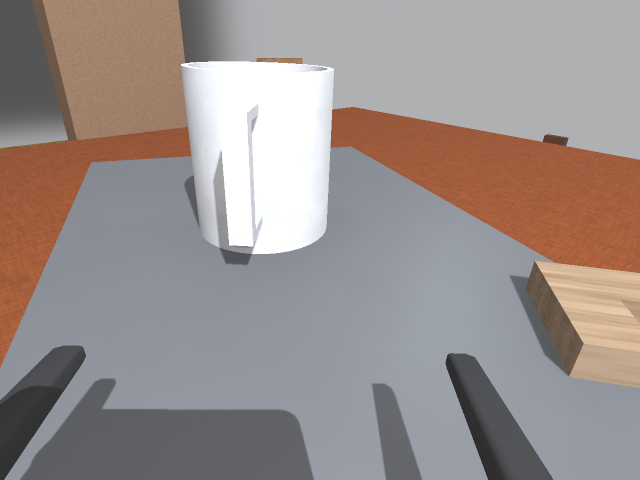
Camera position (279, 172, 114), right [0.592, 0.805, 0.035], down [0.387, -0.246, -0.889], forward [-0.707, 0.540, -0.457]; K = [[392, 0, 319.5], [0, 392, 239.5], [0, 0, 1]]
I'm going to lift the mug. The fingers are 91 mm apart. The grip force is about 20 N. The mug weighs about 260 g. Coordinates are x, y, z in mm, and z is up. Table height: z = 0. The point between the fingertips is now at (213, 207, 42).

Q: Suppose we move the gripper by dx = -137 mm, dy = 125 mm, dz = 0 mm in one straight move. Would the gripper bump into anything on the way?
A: Yes
